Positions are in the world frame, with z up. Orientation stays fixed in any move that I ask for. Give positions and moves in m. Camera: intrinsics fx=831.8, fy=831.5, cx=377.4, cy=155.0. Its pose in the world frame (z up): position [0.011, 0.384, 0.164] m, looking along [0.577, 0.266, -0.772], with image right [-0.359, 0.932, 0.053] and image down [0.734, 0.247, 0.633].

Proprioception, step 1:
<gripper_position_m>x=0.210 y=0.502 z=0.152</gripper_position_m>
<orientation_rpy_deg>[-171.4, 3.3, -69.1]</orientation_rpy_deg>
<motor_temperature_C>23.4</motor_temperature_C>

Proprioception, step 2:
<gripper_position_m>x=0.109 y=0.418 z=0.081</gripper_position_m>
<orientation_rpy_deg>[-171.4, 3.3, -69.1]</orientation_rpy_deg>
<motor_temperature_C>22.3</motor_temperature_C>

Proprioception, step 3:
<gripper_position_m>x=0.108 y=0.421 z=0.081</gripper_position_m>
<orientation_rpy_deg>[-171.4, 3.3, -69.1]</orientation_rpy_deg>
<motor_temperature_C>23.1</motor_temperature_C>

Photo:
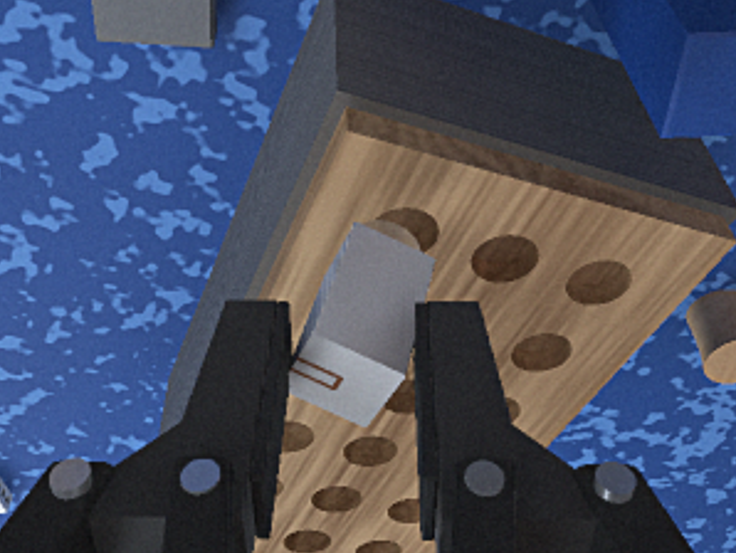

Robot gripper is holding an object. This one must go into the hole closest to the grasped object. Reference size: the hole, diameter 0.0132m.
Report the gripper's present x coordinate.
0.108
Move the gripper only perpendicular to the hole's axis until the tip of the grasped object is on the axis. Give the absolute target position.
x=0.110 y=0.426 z=0.081
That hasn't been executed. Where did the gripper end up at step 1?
x=0.210 y=0.502 z=0.152
